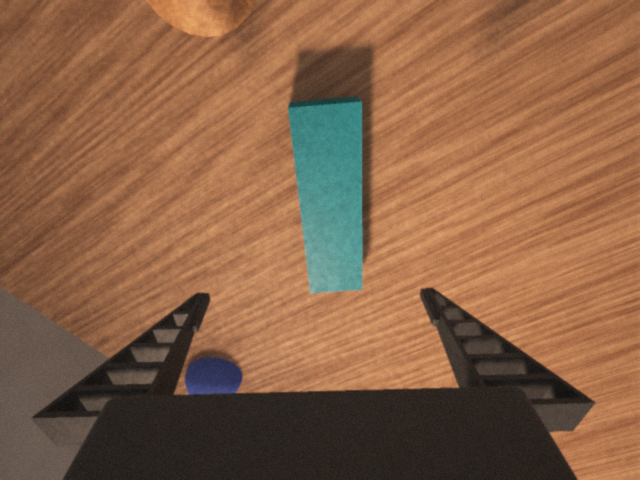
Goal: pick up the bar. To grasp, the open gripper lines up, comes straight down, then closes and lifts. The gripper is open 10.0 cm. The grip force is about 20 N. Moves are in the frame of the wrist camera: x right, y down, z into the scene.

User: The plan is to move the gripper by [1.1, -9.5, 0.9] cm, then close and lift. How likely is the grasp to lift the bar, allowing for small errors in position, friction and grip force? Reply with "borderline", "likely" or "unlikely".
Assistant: borderline

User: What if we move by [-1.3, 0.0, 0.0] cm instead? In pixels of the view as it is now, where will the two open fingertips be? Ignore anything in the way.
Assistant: [182, 295] and [392, 291]

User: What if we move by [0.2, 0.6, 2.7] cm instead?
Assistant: [230, 298] and [408, 294]

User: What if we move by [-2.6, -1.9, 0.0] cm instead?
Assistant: [155, 255] and [366, 251]

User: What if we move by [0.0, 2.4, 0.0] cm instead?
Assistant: [210, 347] and [419, 342]

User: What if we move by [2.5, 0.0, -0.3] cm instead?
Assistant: [262, 296] and [475, 292]

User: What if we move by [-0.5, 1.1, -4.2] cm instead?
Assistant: [152, 350] and [441, 343]
